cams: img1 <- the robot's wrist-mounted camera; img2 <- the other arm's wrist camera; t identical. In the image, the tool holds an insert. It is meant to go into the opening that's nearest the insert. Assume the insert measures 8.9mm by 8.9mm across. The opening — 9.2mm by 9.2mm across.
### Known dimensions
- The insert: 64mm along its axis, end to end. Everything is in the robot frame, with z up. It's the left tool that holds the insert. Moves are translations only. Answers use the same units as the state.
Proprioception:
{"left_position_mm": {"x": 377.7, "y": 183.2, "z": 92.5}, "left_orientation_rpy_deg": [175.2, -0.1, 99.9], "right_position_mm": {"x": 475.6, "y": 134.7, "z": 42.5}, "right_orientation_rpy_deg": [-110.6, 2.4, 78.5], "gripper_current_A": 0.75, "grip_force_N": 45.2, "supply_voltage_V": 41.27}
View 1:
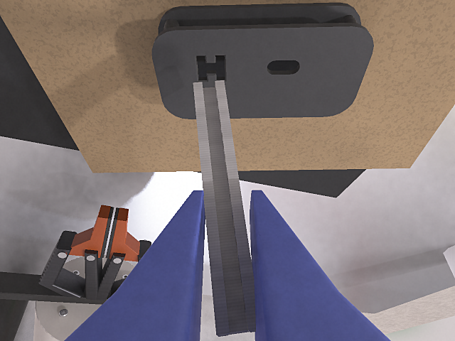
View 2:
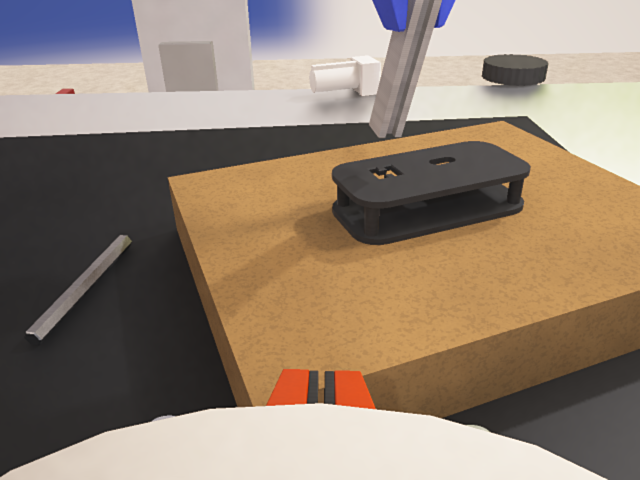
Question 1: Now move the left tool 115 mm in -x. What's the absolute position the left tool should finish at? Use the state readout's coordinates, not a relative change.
{"x": 262.7, "y": 183.2, "z": 92.5}
